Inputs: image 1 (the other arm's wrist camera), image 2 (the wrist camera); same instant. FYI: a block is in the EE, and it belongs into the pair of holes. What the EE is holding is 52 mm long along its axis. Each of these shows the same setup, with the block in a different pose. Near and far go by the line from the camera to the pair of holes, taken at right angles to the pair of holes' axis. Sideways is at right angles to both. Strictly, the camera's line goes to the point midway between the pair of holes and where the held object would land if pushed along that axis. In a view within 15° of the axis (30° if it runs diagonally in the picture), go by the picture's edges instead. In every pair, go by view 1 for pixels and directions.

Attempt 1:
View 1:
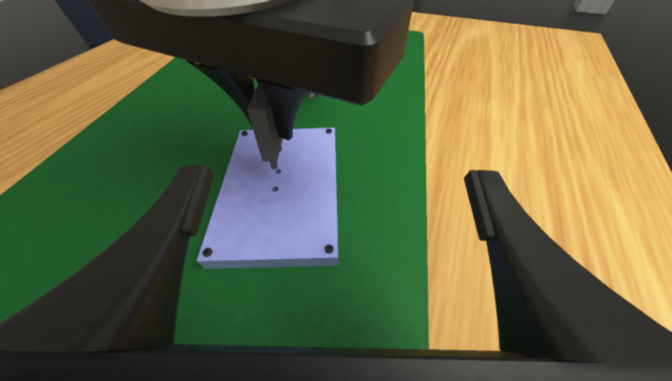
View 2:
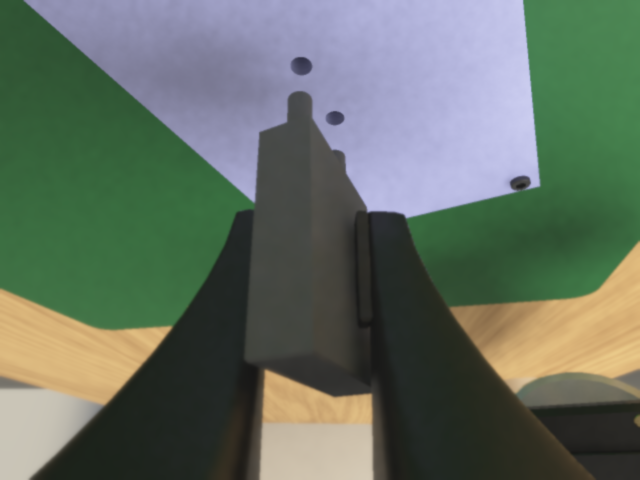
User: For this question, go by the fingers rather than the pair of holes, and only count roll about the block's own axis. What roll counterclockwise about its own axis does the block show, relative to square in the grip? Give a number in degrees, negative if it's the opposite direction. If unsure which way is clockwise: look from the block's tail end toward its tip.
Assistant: 24

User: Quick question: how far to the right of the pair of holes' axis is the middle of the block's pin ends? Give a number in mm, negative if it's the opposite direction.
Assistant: 4.7

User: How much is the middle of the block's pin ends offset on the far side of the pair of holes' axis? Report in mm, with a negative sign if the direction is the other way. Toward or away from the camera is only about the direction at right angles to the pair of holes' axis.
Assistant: 4.3

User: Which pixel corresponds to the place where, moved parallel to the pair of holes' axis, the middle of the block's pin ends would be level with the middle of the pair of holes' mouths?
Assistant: [281, 174]

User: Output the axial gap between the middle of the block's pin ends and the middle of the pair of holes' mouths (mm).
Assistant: 17.6 mm

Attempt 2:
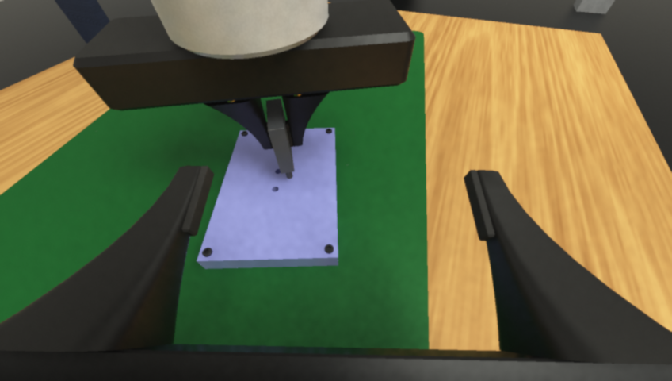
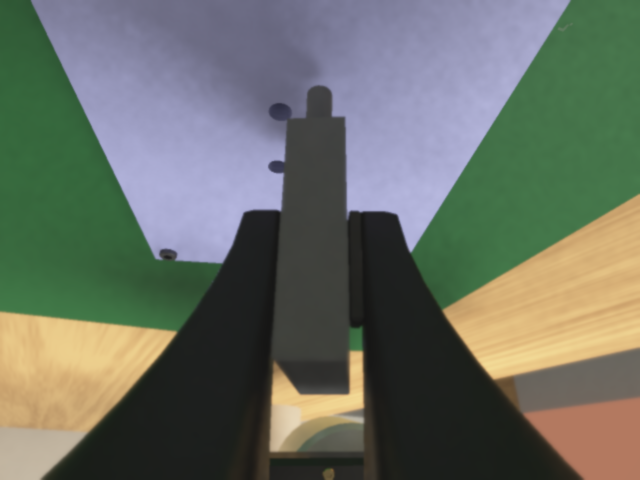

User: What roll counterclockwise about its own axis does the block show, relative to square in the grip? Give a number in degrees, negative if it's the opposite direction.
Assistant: 4

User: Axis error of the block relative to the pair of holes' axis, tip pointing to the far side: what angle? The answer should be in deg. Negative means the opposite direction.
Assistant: 2

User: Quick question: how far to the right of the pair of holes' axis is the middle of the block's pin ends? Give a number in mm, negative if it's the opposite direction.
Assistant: 11.4

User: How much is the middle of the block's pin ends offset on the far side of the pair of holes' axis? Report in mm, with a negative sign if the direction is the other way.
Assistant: 6.1

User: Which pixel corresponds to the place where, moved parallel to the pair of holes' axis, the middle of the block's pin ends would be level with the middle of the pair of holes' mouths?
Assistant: [289, 170]

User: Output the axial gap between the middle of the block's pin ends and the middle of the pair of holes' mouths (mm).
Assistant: 3.2 mm

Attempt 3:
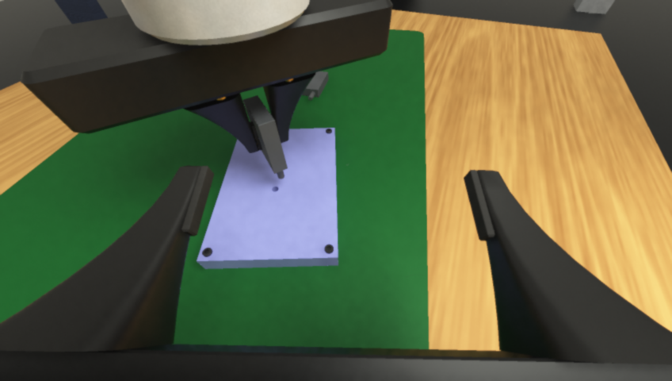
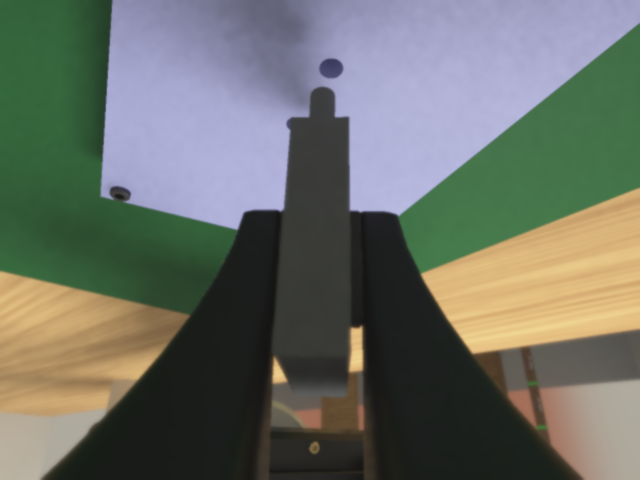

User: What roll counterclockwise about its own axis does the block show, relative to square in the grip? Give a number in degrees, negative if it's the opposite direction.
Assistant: 2

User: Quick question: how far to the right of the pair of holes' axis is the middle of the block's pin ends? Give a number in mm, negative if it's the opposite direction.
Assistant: 2.5

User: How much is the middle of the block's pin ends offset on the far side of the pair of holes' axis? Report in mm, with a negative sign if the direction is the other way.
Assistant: 1.3

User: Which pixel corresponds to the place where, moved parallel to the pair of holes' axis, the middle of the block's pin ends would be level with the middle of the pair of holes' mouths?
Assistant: [279, 177]

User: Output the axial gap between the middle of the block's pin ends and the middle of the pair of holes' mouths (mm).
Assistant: 9.8 mm

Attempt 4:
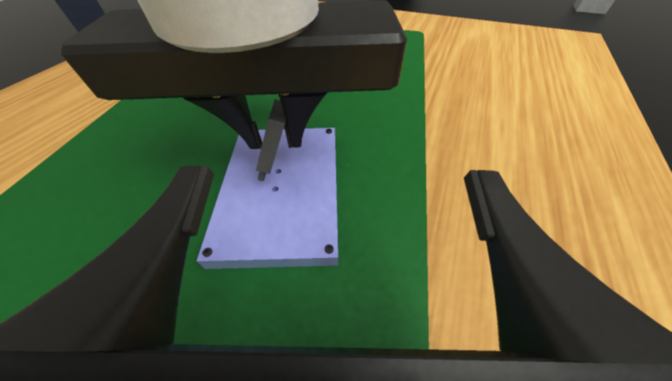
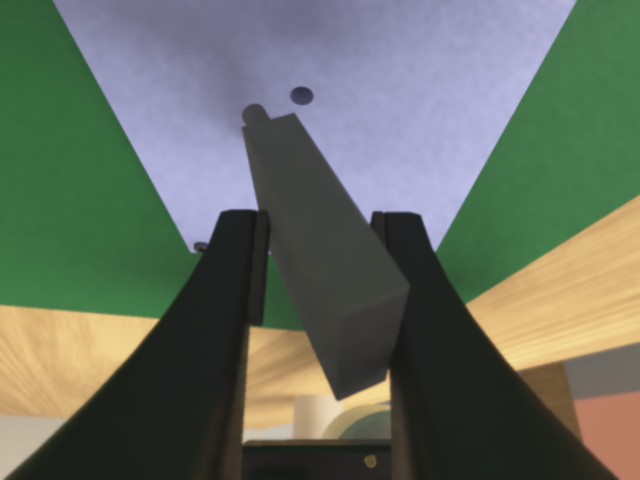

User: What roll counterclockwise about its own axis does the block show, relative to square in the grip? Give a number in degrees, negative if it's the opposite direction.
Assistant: 2

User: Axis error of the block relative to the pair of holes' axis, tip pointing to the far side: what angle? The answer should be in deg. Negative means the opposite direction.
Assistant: -1

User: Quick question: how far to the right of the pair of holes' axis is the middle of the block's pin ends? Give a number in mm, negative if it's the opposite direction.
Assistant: -8.1

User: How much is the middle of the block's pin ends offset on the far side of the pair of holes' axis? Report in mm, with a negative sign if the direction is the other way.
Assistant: 4.6

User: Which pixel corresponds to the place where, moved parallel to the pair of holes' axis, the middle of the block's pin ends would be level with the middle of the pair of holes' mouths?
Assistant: [265, 179]

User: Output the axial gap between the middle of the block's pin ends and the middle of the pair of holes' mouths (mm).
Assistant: 8.0 mm
